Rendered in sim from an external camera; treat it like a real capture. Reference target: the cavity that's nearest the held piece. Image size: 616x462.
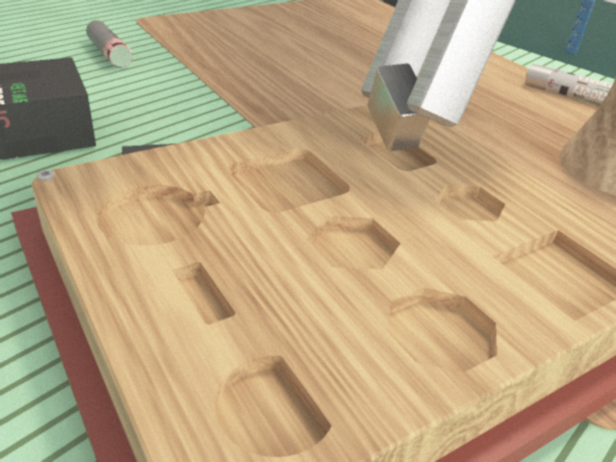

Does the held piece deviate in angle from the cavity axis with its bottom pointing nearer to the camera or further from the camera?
Further
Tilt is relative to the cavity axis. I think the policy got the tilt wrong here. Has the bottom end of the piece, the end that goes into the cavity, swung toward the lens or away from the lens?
away
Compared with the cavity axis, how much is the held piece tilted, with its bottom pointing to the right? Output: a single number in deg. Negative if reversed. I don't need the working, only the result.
-6.4
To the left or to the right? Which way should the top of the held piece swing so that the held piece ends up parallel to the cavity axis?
Left
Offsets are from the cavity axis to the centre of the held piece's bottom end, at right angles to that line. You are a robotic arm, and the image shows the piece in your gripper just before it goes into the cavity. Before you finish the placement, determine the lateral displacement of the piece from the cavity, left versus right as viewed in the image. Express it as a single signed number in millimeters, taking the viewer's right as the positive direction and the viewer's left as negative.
-3.9 mm
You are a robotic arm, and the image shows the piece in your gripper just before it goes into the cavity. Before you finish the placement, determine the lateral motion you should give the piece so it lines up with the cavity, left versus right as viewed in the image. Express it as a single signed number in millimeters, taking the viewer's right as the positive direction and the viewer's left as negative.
+3.9 mm
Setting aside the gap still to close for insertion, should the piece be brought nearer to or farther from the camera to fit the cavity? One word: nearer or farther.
nearer
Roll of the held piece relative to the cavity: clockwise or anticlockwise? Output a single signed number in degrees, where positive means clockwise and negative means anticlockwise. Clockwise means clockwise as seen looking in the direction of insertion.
+13.8
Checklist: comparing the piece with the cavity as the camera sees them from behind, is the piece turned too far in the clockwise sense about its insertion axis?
Yes
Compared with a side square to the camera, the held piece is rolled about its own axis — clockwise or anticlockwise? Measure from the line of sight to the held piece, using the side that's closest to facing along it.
Anticlockwise
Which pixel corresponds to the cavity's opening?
(397, 149)
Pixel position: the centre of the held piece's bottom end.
(392, 125)
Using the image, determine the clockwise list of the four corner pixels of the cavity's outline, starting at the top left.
(356, 137), (392, 129), (440, 162), (403, 173)
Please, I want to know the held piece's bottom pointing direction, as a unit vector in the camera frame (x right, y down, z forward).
[-0.11, 0.54, 0.84]
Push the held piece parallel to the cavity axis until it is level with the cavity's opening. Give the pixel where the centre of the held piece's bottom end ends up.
(388, 146)
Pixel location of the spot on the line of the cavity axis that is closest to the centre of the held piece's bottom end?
(401, 128)
